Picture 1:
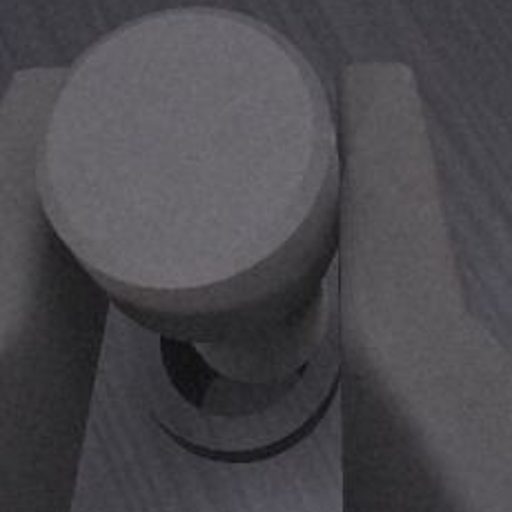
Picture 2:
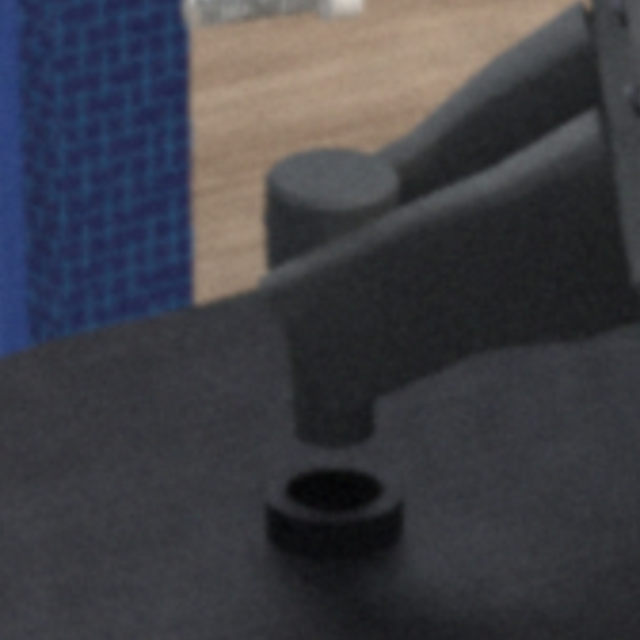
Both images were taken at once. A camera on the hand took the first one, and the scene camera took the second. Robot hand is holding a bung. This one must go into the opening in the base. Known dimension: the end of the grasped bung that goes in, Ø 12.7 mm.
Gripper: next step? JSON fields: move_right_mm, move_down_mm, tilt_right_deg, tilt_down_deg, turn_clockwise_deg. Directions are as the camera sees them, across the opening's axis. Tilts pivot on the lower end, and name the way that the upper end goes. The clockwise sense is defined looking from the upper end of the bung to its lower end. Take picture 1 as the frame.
{"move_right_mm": -2.4, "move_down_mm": 0.2, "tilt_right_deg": 4, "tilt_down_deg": 0, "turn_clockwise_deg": 0}
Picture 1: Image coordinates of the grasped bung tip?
(258, 310)
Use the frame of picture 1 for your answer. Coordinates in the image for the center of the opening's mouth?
(236, 337)
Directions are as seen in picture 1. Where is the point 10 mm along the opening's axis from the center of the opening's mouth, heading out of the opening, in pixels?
(228, 306)
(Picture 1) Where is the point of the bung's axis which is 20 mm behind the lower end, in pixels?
(225, 234)
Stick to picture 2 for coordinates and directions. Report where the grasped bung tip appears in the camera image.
(333, 427)
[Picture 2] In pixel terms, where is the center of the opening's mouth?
(334, 489)
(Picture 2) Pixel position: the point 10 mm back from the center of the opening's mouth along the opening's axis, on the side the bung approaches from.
(333, 424)
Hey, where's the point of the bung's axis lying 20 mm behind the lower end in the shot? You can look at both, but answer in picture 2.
(331, 297)
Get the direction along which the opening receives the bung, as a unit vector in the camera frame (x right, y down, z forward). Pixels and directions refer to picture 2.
[-0.02, 0.93, 0.38]
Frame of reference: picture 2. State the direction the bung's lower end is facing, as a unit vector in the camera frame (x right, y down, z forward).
[-0.01, 0.90, 0.44]
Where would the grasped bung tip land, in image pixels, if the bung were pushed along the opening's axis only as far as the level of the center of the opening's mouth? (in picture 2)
(333, 482)
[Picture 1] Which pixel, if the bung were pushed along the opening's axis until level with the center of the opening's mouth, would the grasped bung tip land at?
(263, 335)
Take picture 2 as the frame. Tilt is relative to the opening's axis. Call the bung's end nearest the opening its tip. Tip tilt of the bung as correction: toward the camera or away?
As correction, the tip should be tilted 4° toward the camera.
